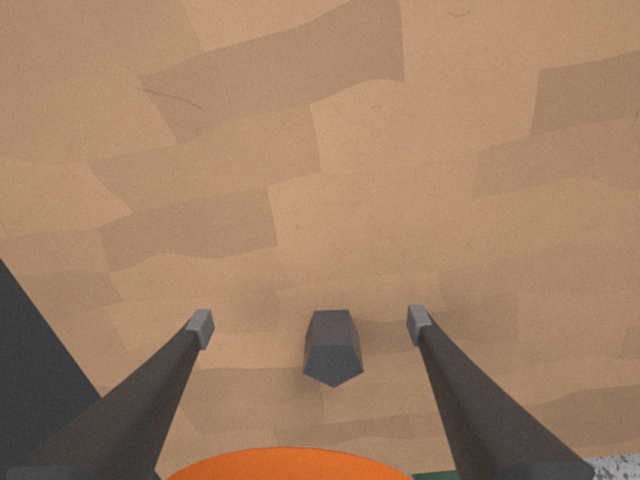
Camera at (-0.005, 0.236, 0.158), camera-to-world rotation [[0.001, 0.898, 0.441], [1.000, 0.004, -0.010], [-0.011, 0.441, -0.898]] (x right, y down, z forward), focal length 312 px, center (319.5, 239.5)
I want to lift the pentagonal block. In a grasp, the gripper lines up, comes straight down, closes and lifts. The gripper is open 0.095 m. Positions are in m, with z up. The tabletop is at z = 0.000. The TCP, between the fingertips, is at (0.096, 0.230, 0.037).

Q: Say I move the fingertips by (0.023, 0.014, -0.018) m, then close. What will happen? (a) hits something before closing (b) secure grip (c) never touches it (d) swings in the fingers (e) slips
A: b
